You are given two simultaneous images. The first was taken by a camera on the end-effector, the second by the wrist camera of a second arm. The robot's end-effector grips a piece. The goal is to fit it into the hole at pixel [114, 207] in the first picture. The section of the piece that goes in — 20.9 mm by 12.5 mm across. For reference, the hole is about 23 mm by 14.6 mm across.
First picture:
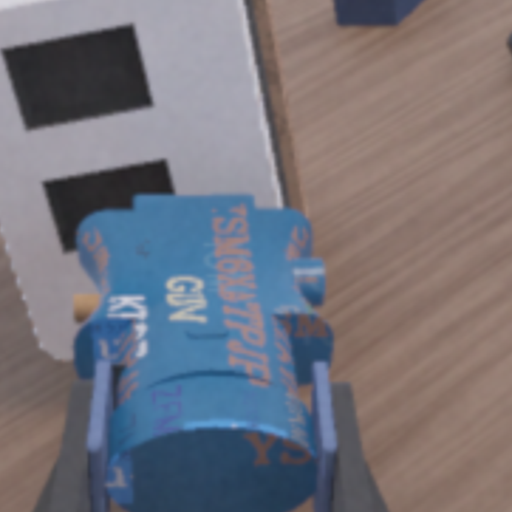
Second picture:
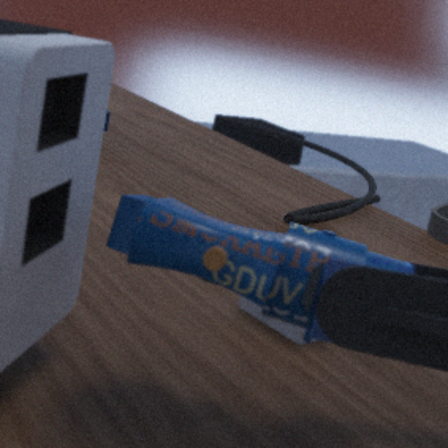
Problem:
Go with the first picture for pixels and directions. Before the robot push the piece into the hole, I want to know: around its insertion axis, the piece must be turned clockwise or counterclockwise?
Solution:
Counterclockwise
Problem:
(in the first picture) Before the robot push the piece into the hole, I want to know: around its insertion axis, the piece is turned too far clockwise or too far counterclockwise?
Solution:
Too far clockwise
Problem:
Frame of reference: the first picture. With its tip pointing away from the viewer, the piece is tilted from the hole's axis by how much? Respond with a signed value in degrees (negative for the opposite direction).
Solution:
-5
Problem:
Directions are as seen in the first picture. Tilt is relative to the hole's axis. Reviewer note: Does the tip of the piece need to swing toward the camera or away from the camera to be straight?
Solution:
The tip needs to swing 5° away from the camera.
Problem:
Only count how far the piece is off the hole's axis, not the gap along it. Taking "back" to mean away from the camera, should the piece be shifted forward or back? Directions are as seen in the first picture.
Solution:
back
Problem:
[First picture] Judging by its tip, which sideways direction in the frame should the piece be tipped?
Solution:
Right
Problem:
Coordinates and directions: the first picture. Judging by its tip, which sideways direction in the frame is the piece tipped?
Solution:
Left
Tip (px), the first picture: x=194, y=223
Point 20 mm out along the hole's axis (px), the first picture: x=106, y=259
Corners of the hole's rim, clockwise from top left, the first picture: x=43, y=182, x=165, y=160, x=182, y=230, x=65, y=251
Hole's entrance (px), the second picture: x=47, y=221
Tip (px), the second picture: x=123, y=218
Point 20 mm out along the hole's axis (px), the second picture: x=132, y=242
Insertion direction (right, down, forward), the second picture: [-0.94, -0.20, 0.26]
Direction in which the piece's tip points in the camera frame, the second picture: [-0.94, -0.28, 0.21]
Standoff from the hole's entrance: 1.29 cm
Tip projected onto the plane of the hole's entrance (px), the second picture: x=73, y=206
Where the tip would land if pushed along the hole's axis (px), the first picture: x=195, y=191
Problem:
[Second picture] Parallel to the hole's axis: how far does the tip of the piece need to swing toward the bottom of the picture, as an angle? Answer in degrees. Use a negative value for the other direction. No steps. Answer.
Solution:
5
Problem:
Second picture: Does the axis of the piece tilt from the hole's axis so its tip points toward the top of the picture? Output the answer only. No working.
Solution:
Yes
